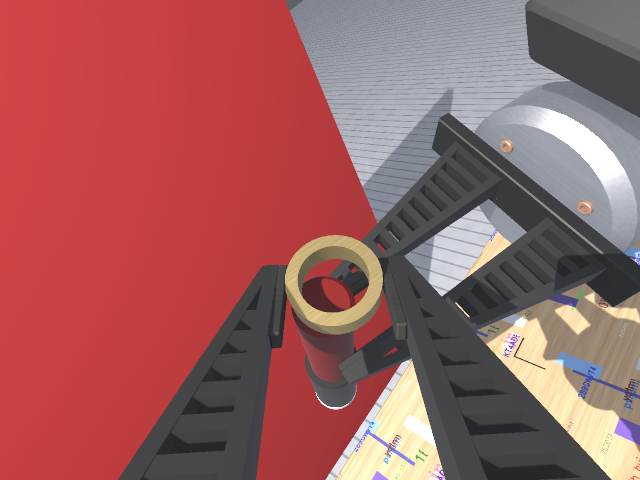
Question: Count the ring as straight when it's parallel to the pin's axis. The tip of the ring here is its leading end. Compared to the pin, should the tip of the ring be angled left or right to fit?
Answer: Left.
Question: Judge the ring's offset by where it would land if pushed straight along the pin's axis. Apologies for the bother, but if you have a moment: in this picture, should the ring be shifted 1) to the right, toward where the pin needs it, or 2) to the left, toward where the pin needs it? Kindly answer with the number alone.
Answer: 2
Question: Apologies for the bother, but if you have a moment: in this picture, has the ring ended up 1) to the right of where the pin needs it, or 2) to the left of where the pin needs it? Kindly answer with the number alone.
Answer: 1
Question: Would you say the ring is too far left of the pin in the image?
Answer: No
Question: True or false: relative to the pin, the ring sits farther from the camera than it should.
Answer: True
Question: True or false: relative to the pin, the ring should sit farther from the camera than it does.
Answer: False
